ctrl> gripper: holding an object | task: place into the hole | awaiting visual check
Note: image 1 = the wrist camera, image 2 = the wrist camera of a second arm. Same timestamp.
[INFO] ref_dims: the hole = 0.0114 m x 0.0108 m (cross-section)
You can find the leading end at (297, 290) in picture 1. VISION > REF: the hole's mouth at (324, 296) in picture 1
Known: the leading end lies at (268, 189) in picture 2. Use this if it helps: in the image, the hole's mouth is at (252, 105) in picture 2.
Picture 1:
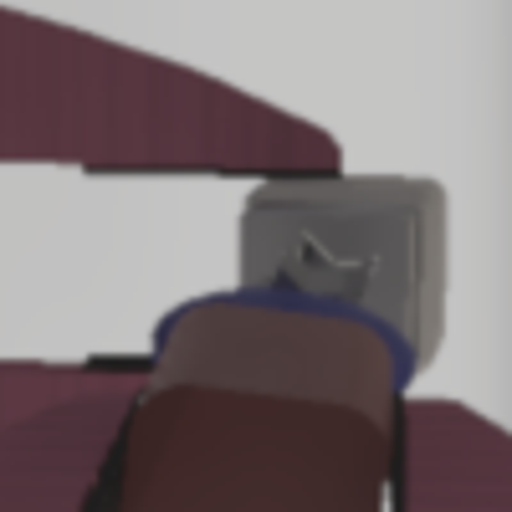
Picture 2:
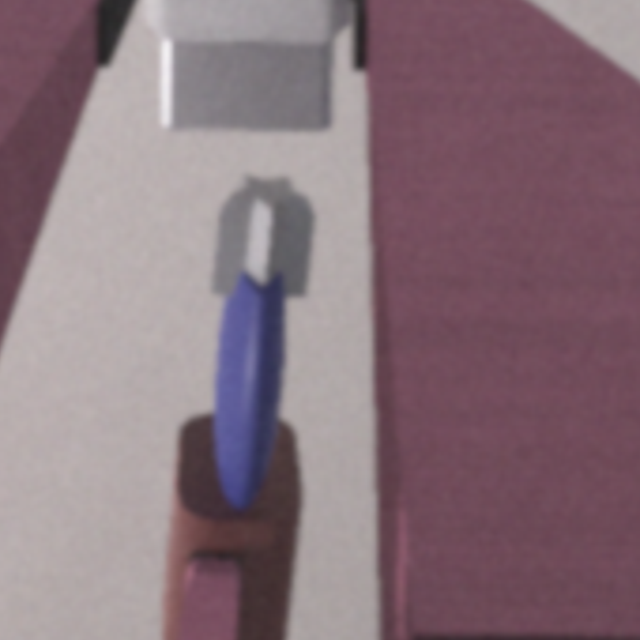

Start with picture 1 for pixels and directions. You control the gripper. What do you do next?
Swing the object's rear end 6.0° left and 5.4° up in the image, pivoting on its leading end. Turn it 6.8° counterclockwise, as seen from its rear end. Shift the object 1.2 mm right and 1.8 mm down in the image. Then push it straight in.
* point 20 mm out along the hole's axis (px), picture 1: (289, 334)
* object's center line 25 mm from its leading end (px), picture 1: (280, 371)
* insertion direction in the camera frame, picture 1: [0.11, -0.13, 0.99]
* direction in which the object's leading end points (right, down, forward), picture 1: [0.00, -0.22, 0.97]
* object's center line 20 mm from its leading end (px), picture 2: (249, 372)
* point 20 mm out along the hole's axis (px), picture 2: (249, 300)
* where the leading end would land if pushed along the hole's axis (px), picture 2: (269, 109)
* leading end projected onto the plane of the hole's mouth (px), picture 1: (311, 277)
